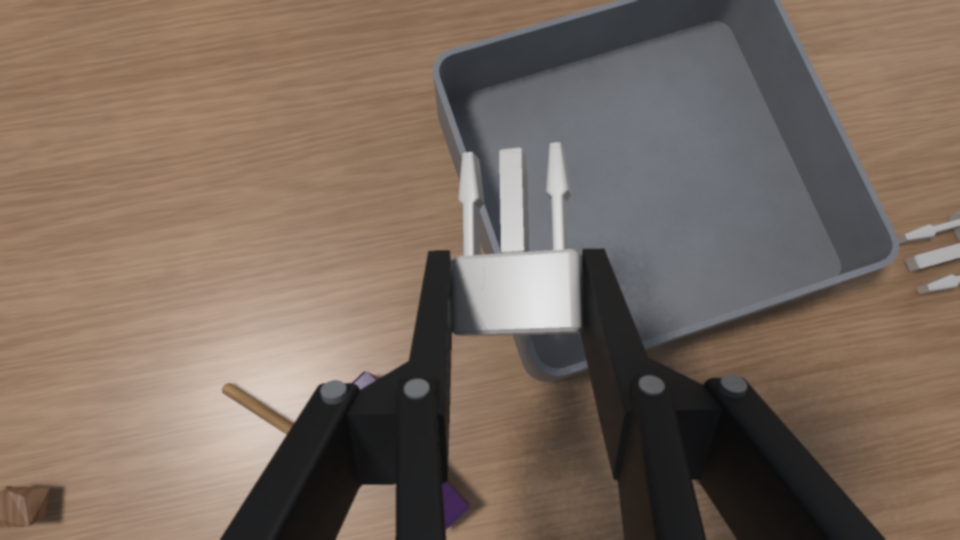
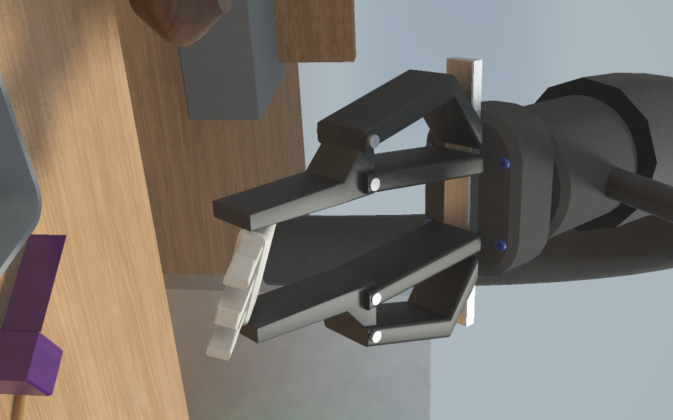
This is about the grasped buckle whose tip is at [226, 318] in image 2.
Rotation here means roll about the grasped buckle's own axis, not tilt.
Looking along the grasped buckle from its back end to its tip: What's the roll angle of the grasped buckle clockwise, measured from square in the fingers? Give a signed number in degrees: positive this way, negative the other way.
-17

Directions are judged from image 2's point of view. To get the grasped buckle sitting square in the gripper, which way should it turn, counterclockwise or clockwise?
counterclockwise

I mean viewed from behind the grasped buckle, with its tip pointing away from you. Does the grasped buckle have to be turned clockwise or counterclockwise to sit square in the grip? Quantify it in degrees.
clockwise, 17 degrees

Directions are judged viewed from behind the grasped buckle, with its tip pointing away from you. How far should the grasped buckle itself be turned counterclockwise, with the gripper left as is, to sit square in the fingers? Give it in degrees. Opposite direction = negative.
-17
